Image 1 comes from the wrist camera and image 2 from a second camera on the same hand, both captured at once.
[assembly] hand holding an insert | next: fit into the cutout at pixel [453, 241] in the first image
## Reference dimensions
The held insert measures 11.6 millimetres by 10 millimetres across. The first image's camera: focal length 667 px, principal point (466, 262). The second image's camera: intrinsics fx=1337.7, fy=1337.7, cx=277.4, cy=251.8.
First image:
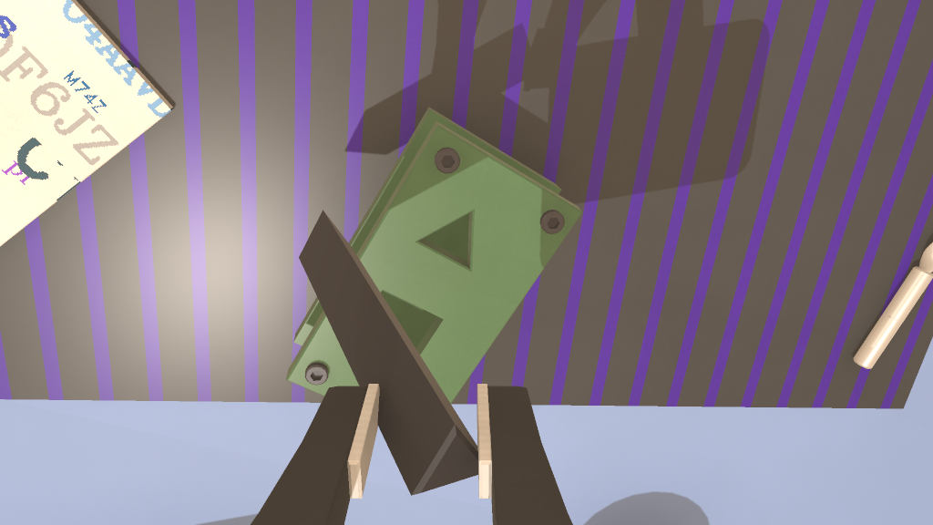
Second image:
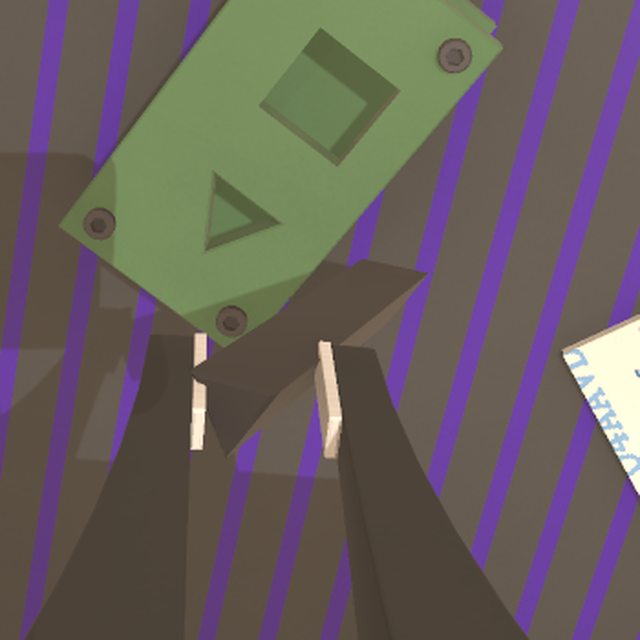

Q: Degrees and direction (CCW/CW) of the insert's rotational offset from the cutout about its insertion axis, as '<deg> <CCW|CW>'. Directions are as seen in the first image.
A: 31.9 CCW
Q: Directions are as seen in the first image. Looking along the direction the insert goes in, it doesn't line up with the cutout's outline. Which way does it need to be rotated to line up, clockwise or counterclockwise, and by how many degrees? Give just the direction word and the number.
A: clockwise 31.9
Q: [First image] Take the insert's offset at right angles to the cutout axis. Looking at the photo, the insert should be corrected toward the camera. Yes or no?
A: No
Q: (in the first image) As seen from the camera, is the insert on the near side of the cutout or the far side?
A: near
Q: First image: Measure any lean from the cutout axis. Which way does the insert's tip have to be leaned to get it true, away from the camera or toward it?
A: Away
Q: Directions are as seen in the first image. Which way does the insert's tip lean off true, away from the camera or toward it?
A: Toward
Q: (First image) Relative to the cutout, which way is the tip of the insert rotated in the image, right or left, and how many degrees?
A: Left, 16.0 degrees
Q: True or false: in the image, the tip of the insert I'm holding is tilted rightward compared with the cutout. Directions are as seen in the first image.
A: False
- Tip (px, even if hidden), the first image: (324, 237)
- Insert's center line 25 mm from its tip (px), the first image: (357, 296)
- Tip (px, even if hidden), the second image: (393, 284)
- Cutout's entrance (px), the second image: (232, 217)
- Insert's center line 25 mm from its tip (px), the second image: (346, 320)
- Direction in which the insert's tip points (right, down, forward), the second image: [0.36, -0.19, 0.91]
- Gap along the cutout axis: 8.5 mm
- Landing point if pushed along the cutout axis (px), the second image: (394, 266)
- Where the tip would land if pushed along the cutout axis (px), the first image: (326, 224)
